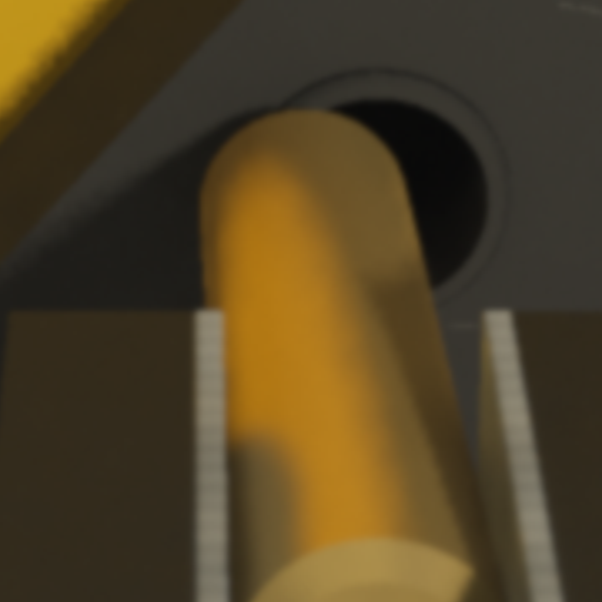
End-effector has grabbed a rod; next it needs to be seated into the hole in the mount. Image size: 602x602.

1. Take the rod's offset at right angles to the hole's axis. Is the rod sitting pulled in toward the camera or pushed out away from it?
Pulled in toward the camera, 1 mm.
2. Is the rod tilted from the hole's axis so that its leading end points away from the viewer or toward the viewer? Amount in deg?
away, 5 degrees
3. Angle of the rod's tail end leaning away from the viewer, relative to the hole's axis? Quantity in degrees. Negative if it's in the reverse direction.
-5
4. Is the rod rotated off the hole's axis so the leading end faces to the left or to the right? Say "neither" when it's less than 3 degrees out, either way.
neither
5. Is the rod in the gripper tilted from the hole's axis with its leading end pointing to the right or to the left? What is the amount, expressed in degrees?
left, 1 degree
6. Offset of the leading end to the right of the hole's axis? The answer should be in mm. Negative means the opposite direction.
-4
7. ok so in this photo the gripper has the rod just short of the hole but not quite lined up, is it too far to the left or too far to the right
too far to the left
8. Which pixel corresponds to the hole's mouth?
(375,203)
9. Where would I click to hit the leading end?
(302,201)
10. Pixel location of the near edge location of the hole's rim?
(363,99)
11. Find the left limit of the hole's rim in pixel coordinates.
(263,216)
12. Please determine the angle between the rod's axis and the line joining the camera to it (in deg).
19 degrees
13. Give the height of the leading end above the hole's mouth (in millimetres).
1 mm
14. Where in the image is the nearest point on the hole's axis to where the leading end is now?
(377,213)
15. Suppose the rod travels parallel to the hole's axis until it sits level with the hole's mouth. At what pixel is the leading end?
(301,191)
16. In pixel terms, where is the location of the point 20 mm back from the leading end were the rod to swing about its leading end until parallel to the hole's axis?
(316,358)
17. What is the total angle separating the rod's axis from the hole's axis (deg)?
5 degrees
